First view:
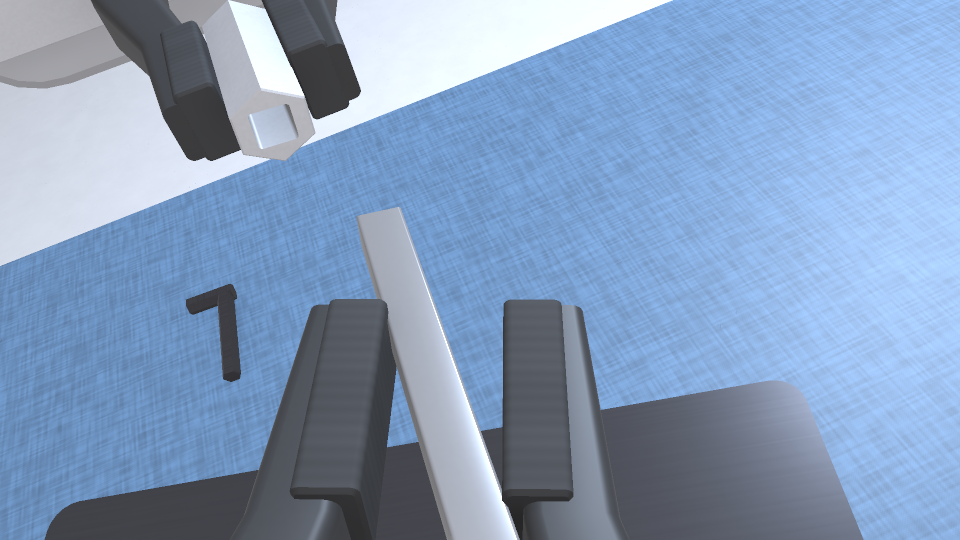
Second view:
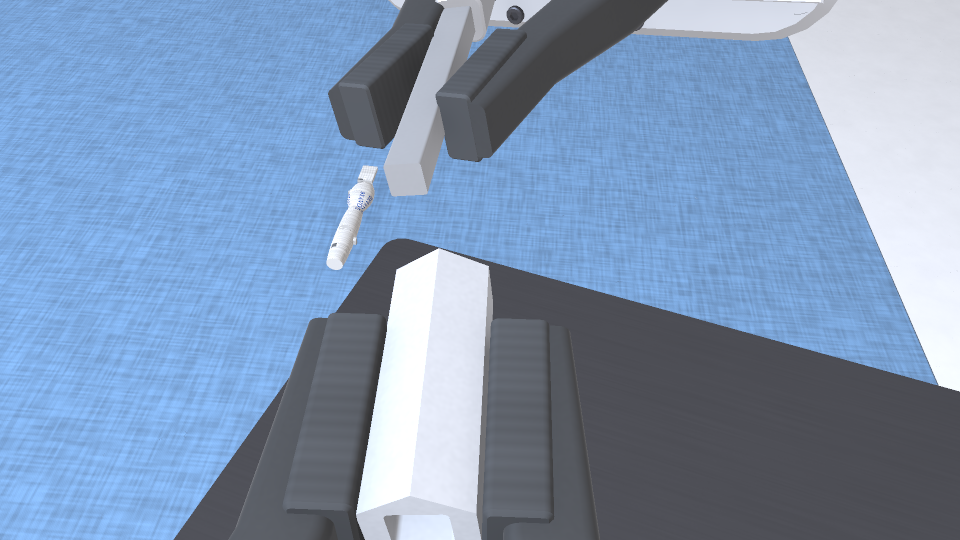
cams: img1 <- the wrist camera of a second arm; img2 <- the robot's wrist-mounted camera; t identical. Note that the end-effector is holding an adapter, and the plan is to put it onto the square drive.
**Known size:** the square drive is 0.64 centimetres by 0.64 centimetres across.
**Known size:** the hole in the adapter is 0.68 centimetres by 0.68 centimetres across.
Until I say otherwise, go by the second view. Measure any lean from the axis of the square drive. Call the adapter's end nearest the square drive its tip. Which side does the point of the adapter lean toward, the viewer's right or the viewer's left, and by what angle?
The viewer's left, 5°
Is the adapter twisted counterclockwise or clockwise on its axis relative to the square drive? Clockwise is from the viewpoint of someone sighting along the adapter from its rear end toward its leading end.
clockwise
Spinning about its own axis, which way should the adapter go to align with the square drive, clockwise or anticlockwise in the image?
It should go anticlockwise.
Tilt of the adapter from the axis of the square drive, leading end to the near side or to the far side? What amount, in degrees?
near side, 1°
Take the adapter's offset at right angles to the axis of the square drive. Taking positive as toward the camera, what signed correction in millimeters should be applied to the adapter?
-6 mm
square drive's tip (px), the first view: [381, 227]
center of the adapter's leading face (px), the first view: [273, 126]
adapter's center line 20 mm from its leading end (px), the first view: [253, 71]
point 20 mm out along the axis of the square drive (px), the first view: [354, 146]
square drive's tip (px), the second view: [405, 180]
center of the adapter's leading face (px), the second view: [445, 285]
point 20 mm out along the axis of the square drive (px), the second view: [378, 259]
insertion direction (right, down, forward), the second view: [0.12, -0.66, 0.74]
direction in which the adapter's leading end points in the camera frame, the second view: [0.04, -0.69, 0.72]
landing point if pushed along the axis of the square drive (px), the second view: [473, 168]
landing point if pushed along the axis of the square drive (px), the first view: [297, 238]
